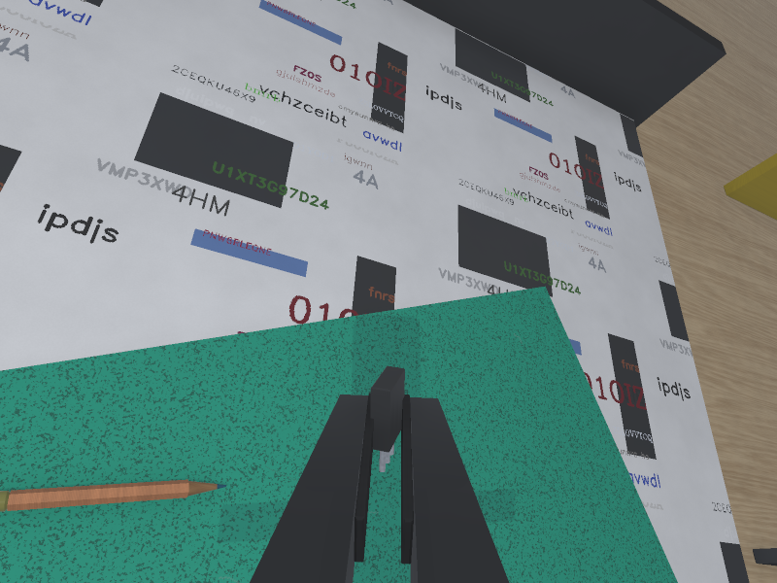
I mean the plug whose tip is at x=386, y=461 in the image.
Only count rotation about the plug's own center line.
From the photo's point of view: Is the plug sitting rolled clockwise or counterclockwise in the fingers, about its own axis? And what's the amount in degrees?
16° clockwise
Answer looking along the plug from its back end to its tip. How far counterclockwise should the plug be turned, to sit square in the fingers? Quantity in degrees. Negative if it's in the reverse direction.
16
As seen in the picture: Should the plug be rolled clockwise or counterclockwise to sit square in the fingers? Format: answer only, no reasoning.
counterclockwise
